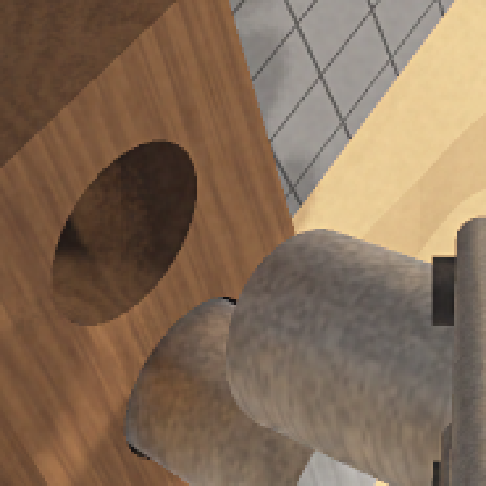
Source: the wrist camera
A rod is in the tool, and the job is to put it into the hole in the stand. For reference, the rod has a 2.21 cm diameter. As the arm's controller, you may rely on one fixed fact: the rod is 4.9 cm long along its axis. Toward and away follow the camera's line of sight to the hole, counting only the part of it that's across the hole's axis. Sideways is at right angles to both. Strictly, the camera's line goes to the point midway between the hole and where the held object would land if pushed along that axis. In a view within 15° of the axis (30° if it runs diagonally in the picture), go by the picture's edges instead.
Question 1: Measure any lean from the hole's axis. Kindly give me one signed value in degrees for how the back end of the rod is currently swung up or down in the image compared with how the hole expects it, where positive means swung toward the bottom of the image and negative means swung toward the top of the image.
-6.1°
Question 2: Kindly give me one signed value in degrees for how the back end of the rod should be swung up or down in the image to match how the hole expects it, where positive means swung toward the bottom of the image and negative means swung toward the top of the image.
+6.1°
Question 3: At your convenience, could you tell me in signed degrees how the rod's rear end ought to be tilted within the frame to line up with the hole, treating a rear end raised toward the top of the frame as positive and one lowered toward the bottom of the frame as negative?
-6.1°
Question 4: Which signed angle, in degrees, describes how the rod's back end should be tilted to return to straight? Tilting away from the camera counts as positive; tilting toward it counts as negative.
+15.1°
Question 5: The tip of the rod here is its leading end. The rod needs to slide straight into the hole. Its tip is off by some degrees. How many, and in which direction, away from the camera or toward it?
15.1 degrees, away from the camera.
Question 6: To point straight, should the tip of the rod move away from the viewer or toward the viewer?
toward
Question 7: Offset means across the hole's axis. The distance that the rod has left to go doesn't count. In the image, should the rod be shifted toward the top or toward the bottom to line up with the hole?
Toward the bottom
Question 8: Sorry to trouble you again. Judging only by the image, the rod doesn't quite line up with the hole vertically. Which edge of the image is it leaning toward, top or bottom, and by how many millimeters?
Top, 0.8 mm
